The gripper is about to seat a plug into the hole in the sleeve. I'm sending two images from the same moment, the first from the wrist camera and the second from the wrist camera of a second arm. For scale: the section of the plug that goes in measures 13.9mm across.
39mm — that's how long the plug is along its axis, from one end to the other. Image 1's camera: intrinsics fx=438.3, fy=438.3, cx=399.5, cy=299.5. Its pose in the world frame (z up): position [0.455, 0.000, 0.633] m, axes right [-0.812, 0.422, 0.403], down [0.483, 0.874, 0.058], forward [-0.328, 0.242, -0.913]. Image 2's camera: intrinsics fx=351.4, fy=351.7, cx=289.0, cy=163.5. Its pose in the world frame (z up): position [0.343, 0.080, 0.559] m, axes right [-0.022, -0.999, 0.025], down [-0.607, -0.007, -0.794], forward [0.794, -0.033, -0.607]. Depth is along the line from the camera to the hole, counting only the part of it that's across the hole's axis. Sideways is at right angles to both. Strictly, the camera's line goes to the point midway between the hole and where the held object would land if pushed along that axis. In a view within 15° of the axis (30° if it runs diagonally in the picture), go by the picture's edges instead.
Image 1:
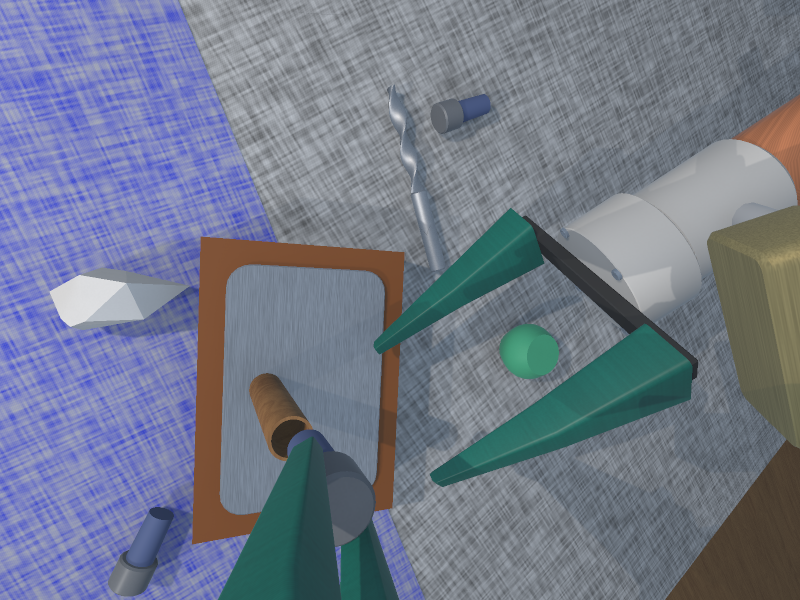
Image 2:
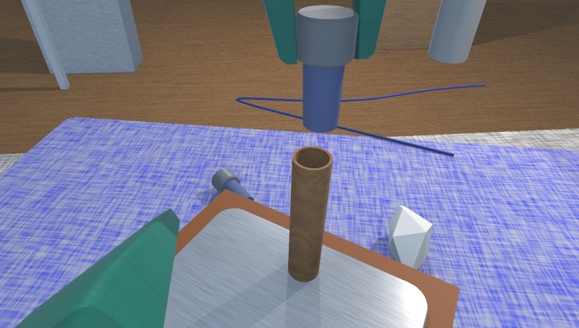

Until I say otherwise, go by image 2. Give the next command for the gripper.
Move the plug 0.002 m left and 0.003 m away from the camera. Then guide it straight in.
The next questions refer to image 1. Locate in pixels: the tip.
(307, 448)
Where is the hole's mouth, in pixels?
(291, 438)
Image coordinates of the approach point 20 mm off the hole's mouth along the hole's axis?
(302, 460)
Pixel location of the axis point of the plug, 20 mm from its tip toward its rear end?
(321, 476)
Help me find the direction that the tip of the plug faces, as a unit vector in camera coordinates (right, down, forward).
[-0.40, -0.09, 0.91]
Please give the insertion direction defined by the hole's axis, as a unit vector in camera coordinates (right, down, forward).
[-0.40, -0.06, 0.91]
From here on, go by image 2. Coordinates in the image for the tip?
(320, 123)
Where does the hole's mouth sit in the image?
(312, 157)
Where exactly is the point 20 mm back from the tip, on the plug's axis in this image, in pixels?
(323, 71)
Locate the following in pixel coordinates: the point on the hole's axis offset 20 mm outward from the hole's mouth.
(315, 114)
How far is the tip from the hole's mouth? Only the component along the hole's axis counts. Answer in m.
0.018 m
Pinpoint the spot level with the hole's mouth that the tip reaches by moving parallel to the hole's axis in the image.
(316, 162)
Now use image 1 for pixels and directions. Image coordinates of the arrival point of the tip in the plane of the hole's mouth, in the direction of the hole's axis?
(296, 430)
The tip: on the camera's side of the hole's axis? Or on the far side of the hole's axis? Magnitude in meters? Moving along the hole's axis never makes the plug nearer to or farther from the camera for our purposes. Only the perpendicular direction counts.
0.002 m to the camera's side
